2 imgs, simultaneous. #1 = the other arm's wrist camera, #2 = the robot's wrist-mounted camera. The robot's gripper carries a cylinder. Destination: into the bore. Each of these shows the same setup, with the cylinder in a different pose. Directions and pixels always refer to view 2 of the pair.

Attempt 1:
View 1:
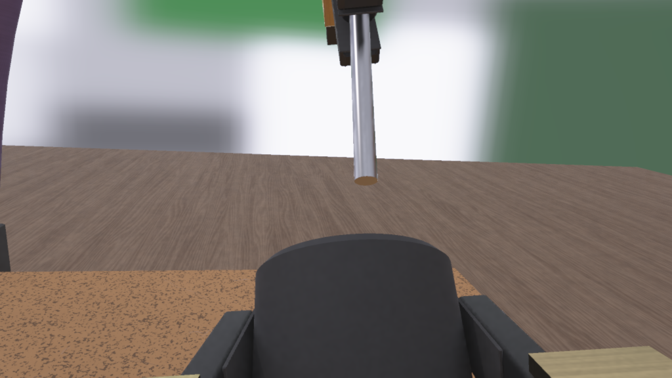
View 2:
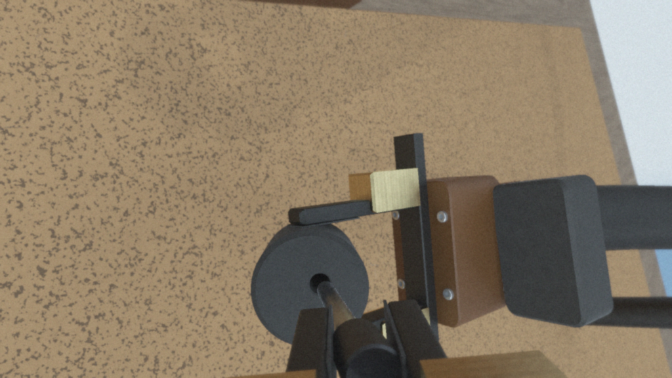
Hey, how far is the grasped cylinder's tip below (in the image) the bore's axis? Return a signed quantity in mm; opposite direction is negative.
-2.8
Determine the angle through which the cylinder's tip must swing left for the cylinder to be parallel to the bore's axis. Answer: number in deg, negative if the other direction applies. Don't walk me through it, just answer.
-5
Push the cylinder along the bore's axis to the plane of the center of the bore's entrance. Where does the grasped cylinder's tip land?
(323, 275)

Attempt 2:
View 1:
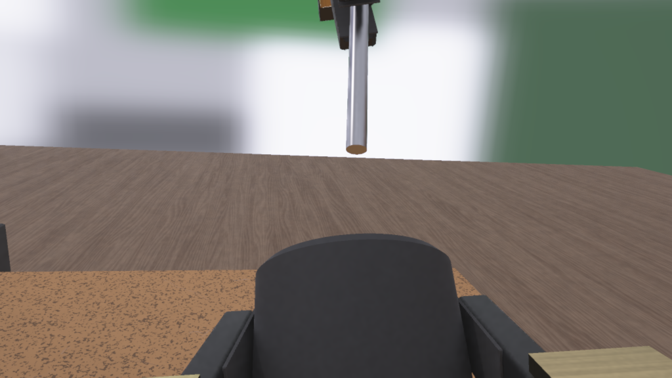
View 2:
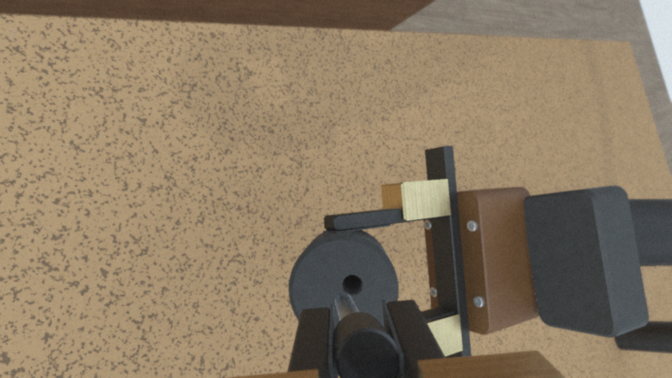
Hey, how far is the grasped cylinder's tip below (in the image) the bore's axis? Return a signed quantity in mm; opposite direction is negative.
-1.2
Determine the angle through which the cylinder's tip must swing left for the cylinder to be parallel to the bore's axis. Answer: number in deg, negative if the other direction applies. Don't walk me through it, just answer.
-5
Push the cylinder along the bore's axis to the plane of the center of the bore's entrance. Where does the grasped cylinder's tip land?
(345, 281)

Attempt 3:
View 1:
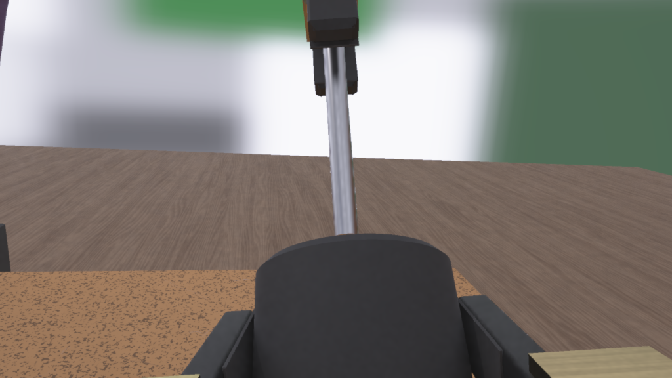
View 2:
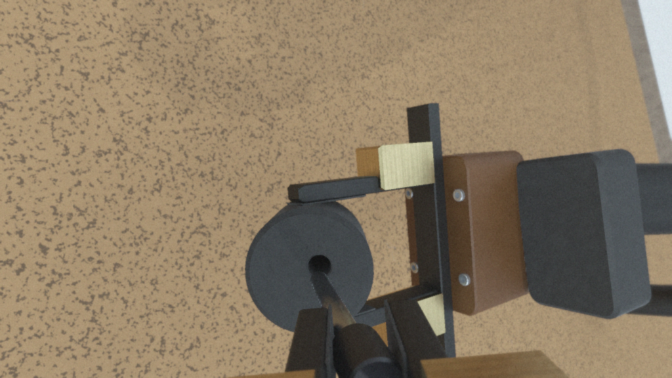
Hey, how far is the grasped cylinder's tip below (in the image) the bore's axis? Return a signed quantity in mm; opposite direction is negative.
2.6
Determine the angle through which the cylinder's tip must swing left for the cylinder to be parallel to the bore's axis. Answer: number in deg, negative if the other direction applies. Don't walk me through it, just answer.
-10
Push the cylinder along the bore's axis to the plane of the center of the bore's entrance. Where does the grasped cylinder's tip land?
(319, 274)

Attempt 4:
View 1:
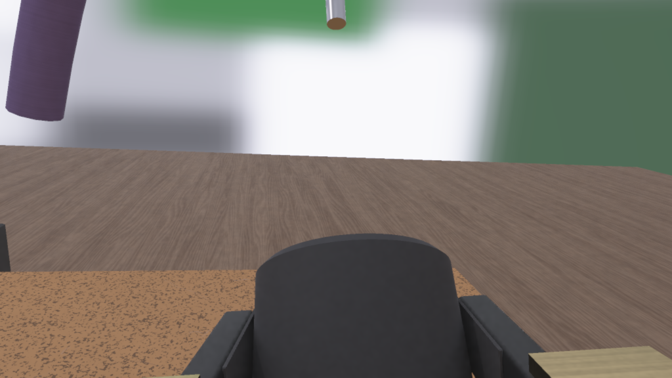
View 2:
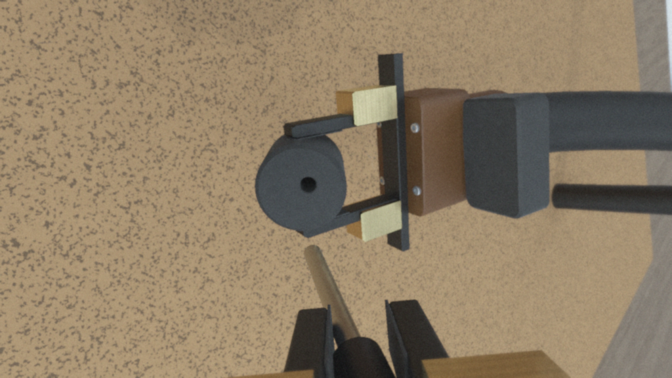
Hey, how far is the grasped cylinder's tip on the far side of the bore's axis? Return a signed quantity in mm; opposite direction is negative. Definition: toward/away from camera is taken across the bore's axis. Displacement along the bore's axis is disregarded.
0.4
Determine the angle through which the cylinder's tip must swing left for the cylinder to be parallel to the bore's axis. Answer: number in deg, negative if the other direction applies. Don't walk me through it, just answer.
-11
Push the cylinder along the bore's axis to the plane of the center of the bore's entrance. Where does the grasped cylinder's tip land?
(317, 186)

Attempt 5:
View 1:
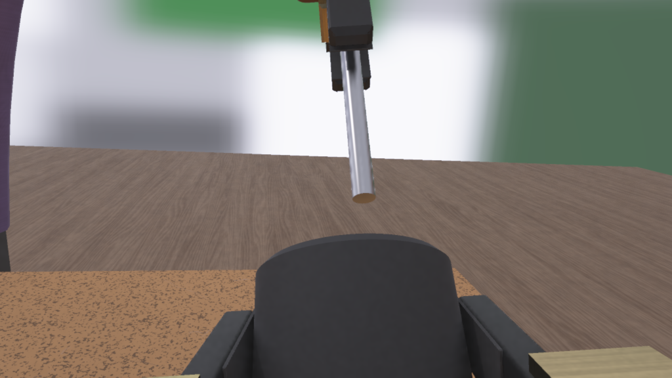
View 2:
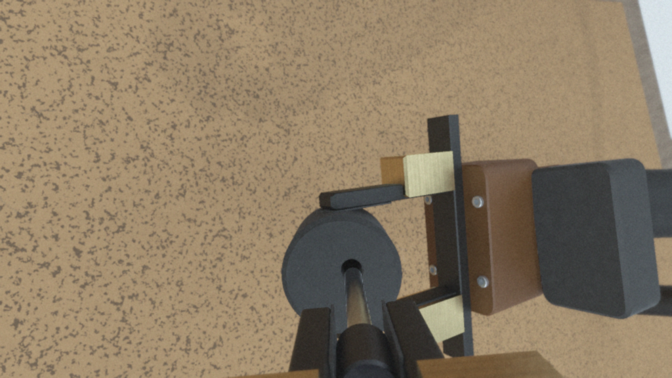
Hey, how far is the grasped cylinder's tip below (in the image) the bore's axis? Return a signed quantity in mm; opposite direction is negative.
-1.9
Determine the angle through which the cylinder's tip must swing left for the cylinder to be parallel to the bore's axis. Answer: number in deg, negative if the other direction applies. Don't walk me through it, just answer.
0
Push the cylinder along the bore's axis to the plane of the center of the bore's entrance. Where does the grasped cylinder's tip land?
(351, 264)

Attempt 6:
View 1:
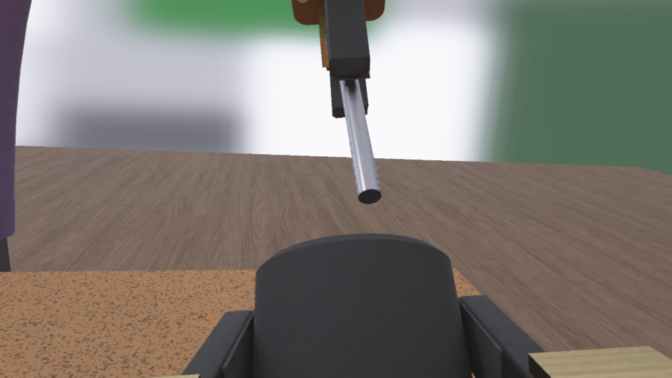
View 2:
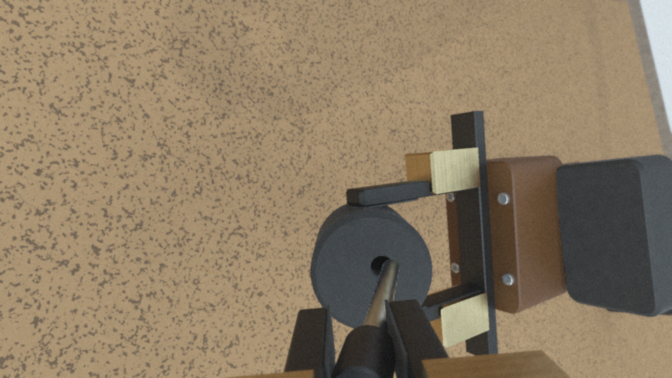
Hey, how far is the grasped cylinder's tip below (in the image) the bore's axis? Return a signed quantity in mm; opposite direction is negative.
-3.3
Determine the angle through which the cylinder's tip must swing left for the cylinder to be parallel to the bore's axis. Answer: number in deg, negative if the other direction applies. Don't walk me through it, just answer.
11
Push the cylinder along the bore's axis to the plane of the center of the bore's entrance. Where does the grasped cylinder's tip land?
(385, 257)
